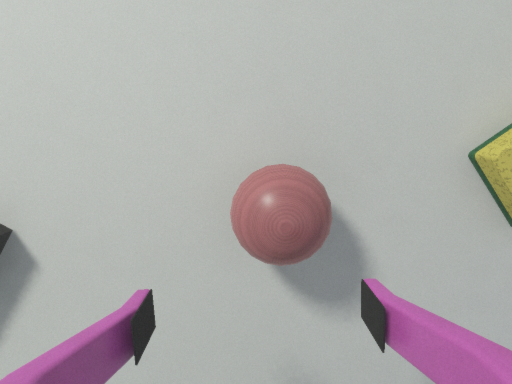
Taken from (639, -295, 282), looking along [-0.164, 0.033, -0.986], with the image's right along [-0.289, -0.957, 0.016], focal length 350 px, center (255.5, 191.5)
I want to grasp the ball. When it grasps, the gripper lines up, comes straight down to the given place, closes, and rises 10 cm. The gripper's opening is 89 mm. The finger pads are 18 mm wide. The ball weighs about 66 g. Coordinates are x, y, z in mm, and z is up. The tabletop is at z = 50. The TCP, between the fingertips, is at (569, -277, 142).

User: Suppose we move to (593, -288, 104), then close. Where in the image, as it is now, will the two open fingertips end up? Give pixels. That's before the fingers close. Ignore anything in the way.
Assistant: (177, 226) and (347, 218)

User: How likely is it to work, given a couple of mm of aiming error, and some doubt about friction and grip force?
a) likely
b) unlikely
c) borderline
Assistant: b

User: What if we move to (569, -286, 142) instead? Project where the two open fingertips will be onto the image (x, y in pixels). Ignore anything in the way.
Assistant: (174, 302) and (381, 292)

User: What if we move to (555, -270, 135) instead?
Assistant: (154, 333) and (349, 323)

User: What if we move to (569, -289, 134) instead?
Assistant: (184, 291) and (380, 282)
